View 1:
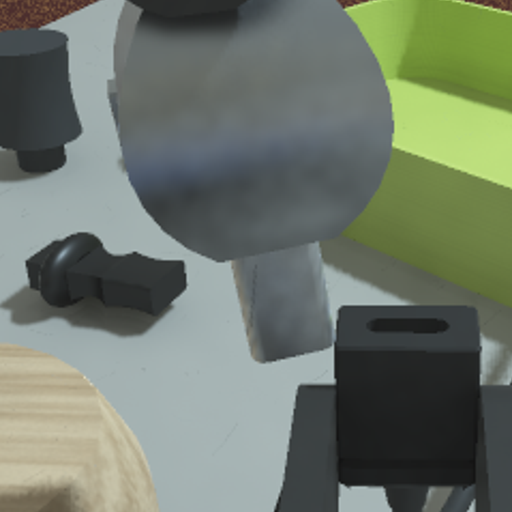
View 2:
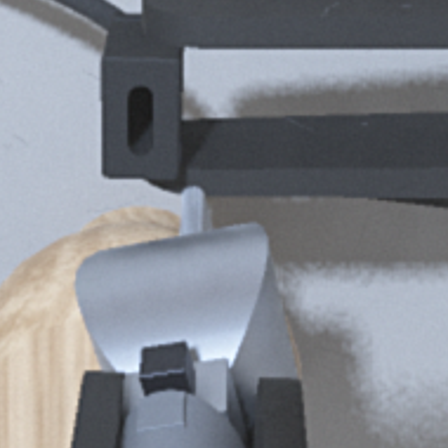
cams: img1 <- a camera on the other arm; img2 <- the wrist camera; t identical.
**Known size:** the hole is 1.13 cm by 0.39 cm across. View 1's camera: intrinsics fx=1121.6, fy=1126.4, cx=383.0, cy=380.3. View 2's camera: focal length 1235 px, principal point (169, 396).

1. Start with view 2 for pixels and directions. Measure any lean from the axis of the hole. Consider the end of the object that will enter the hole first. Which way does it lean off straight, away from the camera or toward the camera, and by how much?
Toward the camera, 7°
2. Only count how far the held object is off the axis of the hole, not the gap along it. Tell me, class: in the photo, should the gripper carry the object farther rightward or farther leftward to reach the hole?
It should carry it farther leftward.
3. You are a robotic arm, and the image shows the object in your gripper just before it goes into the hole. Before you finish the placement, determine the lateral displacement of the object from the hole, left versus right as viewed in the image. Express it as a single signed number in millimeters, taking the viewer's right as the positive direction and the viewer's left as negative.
+10.2 mm
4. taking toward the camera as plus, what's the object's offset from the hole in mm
-14.0 mm
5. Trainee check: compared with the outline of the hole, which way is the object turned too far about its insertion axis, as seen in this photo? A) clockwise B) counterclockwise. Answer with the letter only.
B
